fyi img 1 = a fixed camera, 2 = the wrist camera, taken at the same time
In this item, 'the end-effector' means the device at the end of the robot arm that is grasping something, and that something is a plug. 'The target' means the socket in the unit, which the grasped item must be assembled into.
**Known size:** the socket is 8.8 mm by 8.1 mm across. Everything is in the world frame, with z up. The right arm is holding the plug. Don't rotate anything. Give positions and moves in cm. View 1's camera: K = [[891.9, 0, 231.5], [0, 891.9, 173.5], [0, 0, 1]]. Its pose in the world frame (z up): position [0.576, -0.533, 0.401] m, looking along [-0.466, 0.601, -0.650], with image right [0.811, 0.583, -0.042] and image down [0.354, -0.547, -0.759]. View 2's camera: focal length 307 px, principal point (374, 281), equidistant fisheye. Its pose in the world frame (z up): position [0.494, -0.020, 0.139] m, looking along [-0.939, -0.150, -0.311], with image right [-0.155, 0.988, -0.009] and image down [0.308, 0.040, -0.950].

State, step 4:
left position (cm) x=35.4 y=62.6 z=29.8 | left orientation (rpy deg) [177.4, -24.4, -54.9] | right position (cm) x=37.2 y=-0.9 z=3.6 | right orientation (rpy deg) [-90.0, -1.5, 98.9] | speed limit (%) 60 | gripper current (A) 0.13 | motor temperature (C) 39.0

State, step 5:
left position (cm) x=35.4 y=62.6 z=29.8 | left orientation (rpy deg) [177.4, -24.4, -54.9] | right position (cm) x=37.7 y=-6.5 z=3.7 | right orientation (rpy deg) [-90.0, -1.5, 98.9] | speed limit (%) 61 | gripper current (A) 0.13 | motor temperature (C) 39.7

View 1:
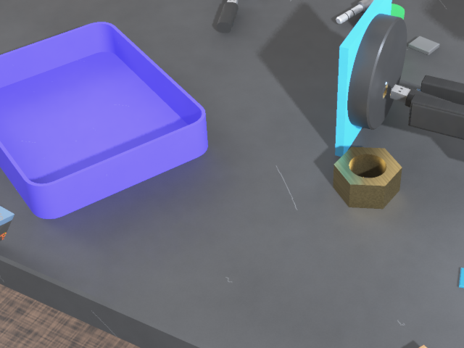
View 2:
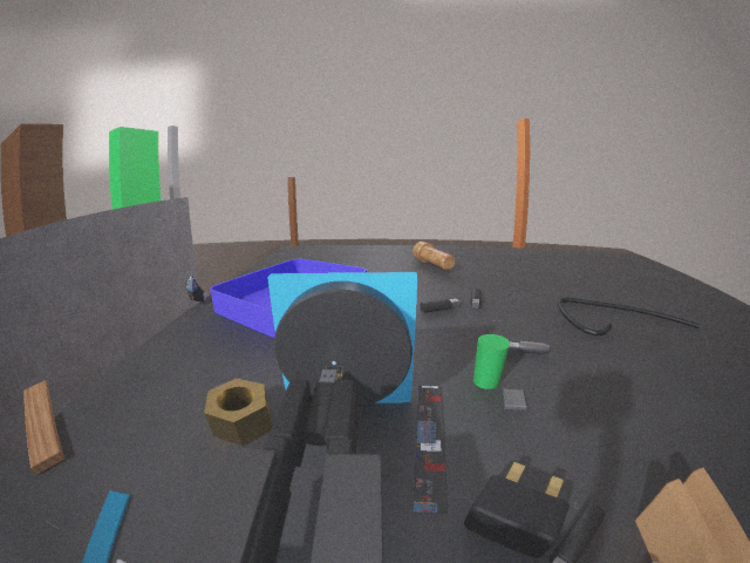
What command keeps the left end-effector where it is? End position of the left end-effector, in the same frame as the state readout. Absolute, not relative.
x=35.4 y=62.6 z=29.8
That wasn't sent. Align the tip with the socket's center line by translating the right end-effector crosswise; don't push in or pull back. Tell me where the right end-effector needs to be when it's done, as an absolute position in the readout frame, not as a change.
x=37.7 y=-6.3 z=3.4
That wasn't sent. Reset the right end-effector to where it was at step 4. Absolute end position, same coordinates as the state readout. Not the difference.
x=37.2 y=-0.9 z=3.6
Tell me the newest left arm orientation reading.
[177.4, -24.4, -54.9]
